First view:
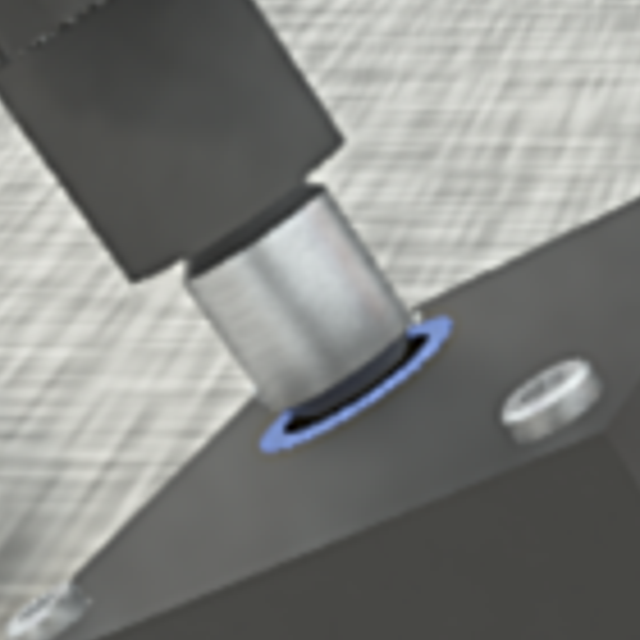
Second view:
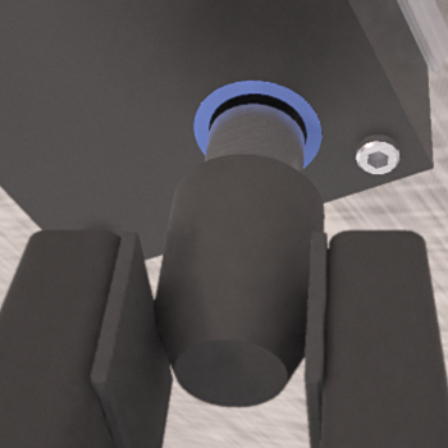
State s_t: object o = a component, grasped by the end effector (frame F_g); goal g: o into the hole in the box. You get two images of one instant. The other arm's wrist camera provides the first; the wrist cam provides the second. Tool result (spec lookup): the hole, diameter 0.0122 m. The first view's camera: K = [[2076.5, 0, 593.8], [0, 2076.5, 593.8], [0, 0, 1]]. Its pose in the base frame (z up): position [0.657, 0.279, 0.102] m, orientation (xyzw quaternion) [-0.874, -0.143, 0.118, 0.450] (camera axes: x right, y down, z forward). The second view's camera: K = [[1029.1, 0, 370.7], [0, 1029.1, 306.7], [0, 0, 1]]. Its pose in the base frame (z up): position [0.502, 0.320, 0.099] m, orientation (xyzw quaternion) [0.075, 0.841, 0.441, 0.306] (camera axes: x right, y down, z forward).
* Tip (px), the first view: (355, 382)
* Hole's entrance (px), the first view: (356, 383)
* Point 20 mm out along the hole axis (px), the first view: (186, 136)
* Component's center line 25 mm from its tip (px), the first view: (140, 68)
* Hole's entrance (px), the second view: (258, 132)
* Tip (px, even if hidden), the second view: (257, 133)
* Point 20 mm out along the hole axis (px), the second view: (245, 248)
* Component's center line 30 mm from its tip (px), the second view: (237, 317)
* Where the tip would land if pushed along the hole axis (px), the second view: (258, 132)
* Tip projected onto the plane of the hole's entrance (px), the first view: (356, 383)
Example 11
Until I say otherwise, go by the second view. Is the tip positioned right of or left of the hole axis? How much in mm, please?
0.0 mm
